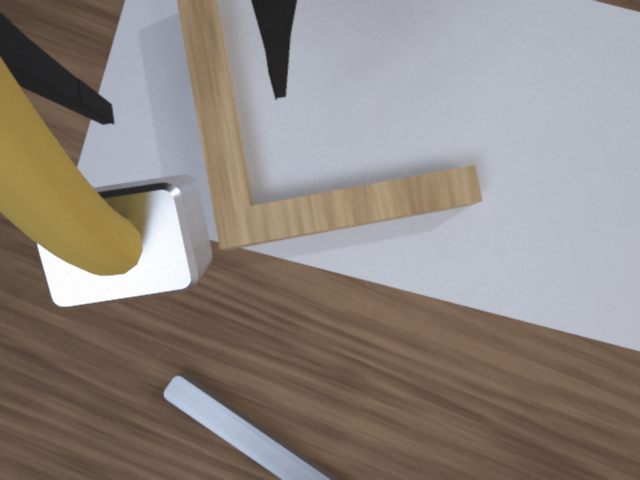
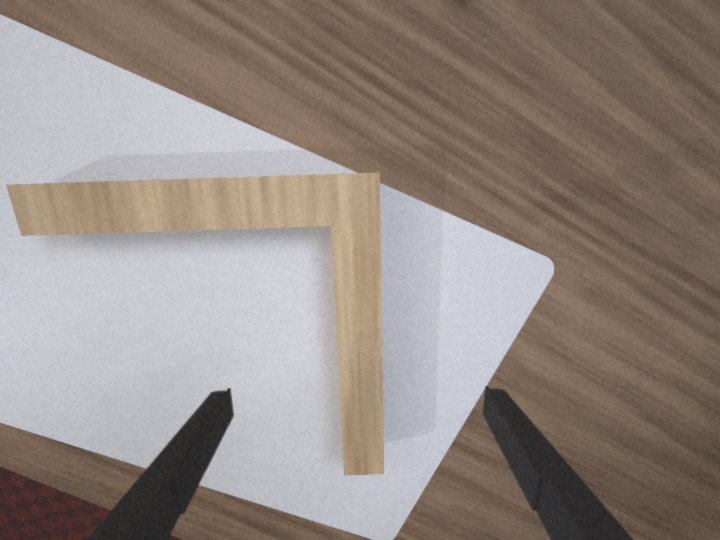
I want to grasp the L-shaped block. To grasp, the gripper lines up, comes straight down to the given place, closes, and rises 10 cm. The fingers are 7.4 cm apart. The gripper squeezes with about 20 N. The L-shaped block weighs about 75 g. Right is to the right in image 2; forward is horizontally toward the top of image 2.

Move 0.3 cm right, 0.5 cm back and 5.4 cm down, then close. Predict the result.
The fingers miss it, and close on air.

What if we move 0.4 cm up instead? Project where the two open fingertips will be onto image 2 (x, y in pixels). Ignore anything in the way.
[227, 411] and [489, 409]

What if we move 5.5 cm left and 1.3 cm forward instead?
[32, 364] and [293, 363]
